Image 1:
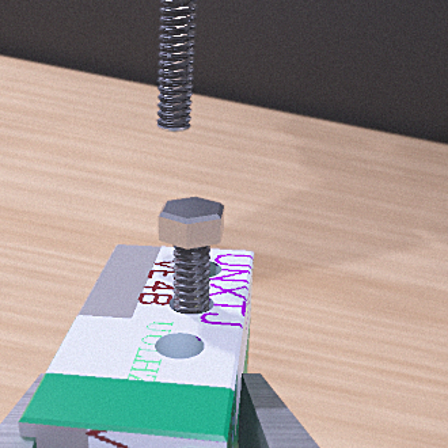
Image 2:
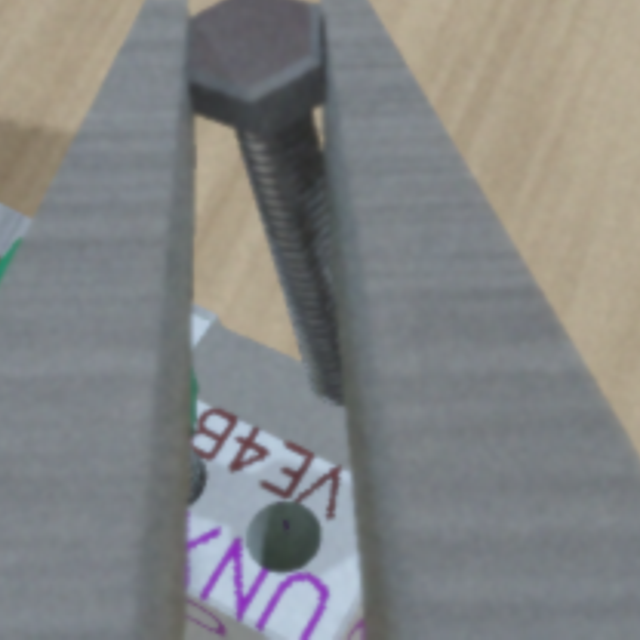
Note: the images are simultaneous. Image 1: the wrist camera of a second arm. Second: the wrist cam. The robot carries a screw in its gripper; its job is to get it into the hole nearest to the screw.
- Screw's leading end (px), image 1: [173, 127]
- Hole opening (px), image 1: [201, 268]
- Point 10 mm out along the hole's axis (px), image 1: [201, 215]
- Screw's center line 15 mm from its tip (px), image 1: [177, 33]
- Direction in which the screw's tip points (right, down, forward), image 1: [-0.03, 0.86, 0.51]
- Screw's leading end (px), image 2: [342, 376]
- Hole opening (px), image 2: [283, 536]
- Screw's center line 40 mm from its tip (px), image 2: [261, 74]
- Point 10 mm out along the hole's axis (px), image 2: [268, 481]
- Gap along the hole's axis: 23.2 mm
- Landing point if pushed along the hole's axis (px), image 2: [370, 514]
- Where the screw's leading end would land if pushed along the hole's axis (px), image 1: [174, 252]
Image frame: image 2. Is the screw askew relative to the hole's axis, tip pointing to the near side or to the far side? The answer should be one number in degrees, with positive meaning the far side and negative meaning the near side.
+2
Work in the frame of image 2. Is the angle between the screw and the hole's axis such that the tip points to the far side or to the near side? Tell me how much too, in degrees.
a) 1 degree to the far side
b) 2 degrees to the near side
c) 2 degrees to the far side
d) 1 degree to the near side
c
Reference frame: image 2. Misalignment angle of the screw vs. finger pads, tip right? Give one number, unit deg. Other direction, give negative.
+9
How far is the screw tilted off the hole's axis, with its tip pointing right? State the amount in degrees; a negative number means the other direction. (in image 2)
+2
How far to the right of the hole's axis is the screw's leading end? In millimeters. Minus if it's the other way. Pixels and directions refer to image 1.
-4.8
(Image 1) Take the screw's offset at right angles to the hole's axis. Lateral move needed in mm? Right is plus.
4.8 mm
